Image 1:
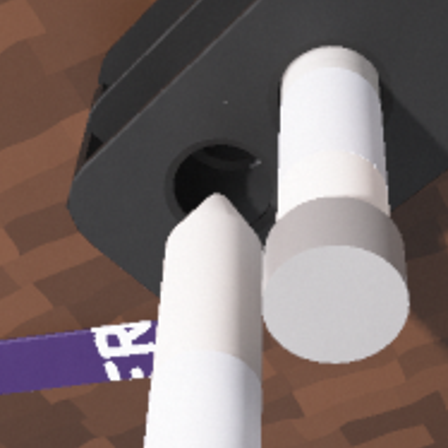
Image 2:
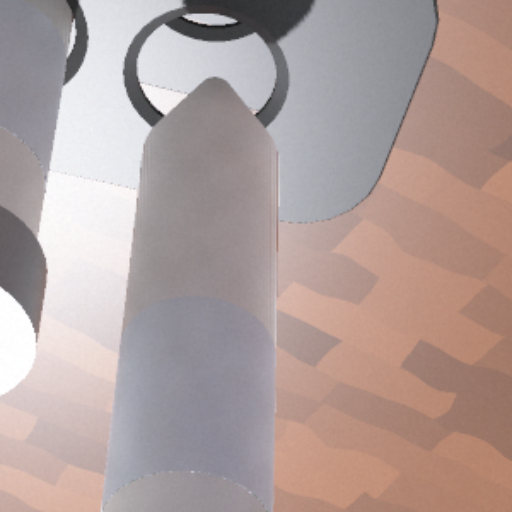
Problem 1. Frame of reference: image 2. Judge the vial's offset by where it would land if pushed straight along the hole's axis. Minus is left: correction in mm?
-1.2 mm
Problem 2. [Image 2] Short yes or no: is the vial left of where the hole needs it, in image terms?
No
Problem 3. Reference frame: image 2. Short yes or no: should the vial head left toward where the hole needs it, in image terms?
Yes
